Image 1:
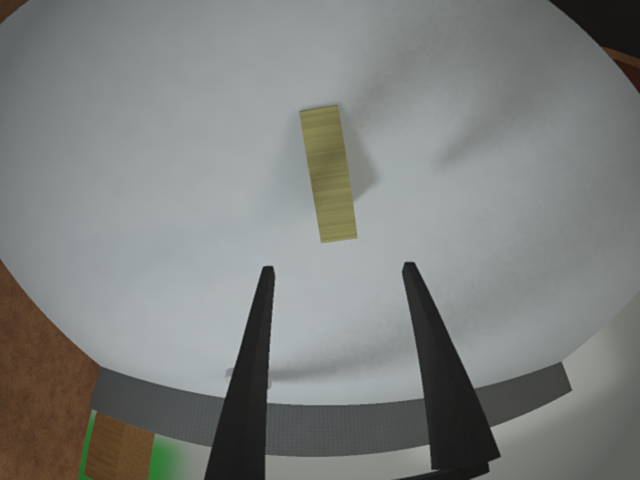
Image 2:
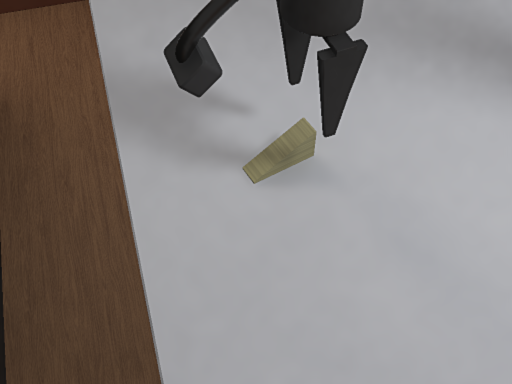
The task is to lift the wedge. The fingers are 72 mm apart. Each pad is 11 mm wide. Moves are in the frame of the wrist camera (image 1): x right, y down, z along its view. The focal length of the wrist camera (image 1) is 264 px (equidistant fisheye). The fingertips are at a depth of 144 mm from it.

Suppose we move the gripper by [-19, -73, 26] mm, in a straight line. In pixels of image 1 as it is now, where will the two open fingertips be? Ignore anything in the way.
[254, 158] and [361, 154]

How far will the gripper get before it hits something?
About 74 mm

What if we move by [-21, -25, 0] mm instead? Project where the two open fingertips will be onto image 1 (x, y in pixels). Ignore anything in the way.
[238, 225] and [367, 222]

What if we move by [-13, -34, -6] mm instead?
[250, 208] and [383, 205]
